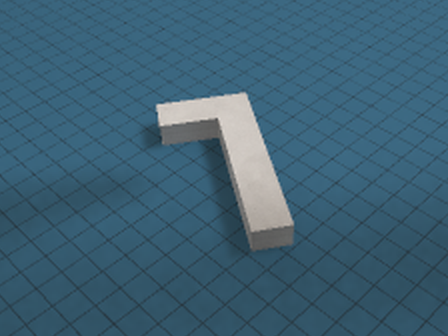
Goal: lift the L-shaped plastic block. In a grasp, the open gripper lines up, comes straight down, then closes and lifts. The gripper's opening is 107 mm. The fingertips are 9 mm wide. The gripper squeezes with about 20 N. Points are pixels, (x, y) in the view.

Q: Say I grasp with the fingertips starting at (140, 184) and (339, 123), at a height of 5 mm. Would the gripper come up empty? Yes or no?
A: No
